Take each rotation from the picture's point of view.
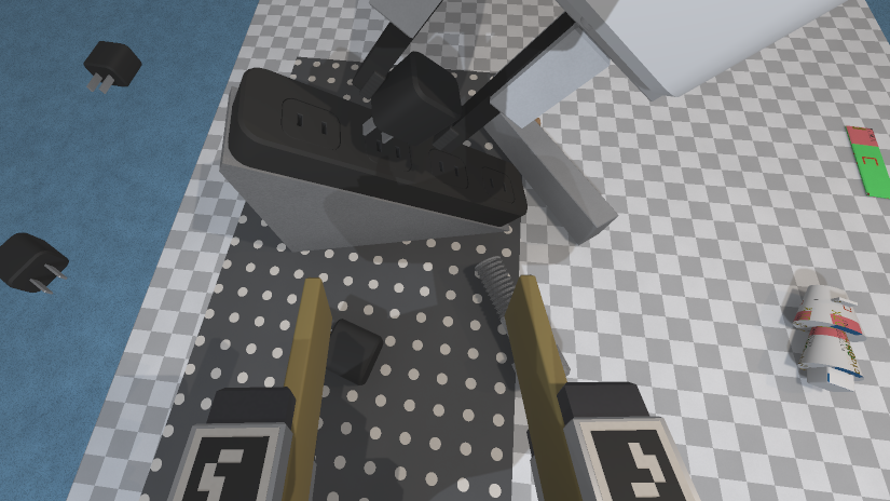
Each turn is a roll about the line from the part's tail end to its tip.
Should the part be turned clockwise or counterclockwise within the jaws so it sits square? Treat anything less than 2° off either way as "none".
clockwise
